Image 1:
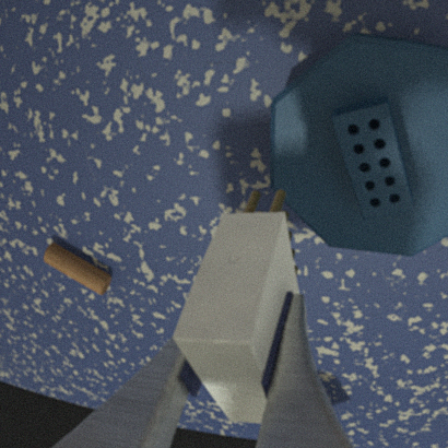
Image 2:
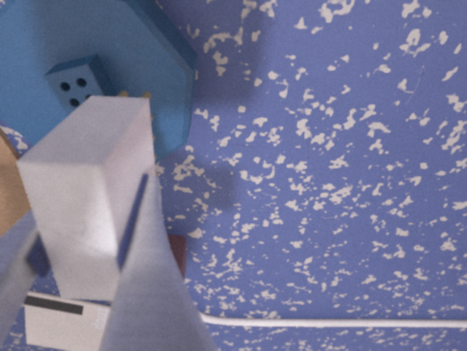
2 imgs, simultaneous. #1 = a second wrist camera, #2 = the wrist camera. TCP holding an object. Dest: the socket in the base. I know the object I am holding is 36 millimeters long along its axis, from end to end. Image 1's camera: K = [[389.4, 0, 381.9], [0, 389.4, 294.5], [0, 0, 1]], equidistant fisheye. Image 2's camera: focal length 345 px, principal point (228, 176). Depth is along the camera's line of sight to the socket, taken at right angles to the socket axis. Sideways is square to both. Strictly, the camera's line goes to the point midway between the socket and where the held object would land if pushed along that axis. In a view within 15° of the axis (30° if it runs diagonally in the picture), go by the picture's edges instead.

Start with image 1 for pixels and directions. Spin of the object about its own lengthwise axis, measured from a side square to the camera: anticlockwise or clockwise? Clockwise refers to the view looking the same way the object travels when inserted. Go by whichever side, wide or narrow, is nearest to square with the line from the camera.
Anticlockwise

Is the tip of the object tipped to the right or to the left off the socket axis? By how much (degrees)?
3° left

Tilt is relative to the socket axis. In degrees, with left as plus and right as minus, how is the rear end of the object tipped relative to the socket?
-3°

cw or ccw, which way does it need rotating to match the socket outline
ccw

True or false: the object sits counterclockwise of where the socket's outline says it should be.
False.

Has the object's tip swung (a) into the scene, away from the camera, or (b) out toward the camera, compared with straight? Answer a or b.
b

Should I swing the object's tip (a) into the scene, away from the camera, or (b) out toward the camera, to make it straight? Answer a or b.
a

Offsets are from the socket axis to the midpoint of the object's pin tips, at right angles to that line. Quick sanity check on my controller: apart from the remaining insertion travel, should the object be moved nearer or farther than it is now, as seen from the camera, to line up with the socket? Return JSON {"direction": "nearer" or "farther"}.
{"direction": "nearer"}

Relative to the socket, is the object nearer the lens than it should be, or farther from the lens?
Farther
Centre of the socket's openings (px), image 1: (374, 165)
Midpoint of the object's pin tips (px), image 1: (276, 233)
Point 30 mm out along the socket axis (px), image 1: (370, 231)
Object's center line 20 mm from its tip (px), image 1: (256, 307)
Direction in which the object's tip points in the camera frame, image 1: [-0.01, -0.75, 0.66]
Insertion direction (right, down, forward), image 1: [0.01, -0.67, 0.75]
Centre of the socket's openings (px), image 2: (90, 116)
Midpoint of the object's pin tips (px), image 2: (140, 136)
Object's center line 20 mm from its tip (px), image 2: (113, 182)
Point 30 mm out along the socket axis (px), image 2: (47, 180)
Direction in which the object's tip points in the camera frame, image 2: [0.03, -0.53, 0.85]
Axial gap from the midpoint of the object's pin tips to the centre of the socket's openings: 21 mm
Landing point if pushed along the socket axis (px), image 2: (156, 97)
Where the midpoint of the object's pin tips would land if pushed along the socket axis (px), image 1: (294, 189)

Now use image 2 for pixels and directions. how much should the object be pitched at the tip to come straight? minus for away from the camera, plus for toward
+5°

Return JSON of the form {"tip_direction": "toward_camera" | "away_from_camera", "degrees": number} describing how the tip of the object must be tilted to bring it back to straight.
{"tip_direction": "toward_camera", "degrees": 5}

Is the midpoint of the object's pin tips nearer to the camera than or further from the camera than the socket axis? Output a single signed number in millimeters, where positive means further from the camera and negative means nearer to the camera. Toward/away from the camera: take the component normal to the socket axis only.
-17

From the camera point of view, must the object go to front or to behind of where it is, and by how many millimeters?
To behind, 17 mm

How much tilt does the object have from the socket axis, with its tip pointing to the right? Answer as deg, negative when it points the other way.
+5

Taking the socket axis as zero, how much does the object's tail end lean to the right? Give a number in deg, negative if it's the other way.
-5

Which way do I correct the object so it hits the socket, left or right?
left

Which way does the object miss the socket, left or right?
right
